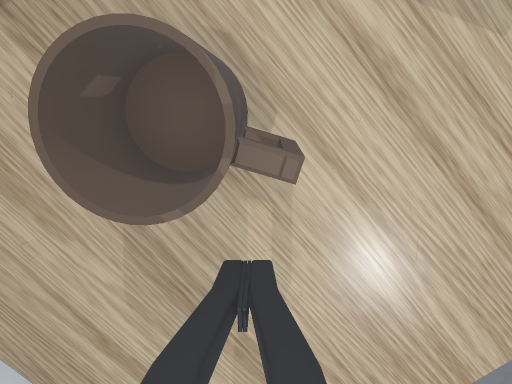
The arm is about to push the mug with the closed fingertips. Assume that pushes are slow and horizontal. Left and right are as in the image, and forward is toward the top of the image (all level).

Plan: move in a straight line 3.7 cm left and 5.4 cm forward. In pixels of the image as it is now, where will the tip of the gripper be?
[158, 152]

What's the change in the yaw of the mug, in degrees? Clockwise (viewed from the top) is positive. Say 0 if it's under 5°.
28
